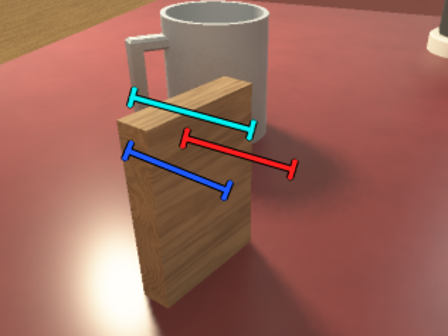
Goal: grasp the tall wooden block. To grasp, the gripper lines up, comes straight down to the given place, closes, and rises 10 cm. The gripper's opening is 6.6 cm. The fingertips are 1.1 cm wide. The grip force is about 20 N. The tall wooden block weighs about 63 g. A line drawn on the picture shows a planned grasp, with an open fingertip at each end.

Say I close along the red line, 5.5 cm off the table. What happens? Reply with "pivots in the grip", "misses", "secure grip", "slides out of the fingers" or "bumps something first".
secure grip
